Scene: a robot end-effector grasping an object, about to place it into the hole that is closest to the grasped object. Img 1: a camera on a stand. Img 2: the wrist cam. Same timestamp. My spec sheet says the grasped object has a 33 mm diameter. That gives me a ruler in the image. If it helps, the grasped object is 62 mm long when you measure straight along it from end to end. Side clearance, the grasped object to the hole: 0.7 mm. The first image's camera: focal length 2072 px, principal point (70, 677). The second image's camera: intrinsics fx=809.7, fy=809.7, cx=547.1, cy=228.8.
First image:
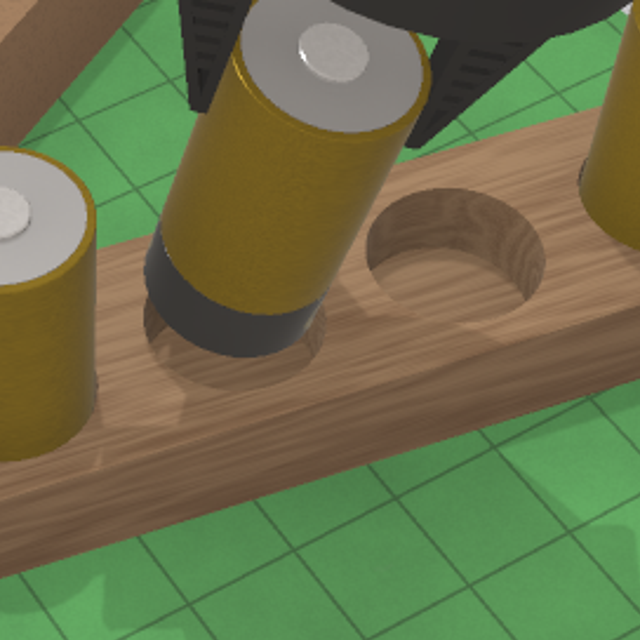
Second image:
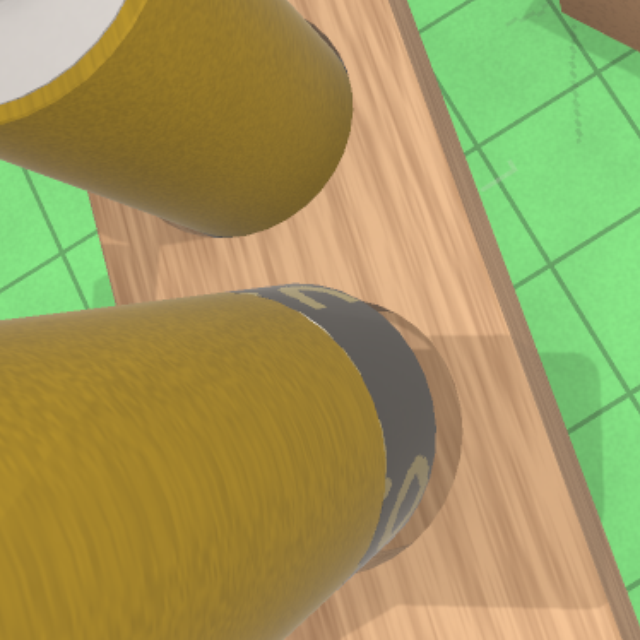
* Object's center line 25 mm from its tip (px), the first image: (268, 198)
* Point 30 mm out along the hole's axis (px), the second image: (205, 449)
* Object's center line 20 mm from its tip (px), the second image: (190, 477)
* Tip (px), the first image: (231, 282)
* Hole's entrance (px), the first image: (234, 318)
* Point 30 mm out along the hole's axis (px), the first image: (246, 204)
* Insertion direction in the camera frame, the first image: [0.00, 0.52, 0.86]
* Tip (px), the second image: (302, 425)
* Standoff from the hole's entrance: 9.5 mm
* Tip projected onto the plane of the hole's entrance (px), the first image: (227, 317)
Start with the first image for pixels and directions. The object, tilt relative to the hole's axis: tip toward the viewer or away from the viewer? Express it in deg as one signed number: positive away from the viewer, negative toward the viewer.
4.7
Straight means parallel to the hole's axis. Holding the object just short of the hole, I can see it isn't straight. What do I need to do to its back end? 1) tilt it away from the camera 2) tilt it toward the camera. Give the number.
1
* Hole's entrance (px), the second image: (329, 433)
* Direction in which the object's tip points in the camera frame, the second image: [0.21, 0.00, 0.98]
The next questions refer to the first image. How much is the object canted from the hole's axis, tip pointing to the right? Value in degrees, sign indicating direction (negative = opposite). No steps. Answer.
-11.8
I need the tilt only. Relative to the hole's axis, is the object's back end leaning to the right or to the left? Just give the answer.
Right
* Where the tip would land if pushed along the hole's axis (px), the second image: (333, 422)
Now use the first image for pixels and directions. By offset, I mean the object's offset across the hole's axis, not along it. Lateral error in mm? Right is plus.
-1.3 mm
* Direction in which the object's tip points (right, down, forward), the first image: [-0.19, 0.41, 0.89]
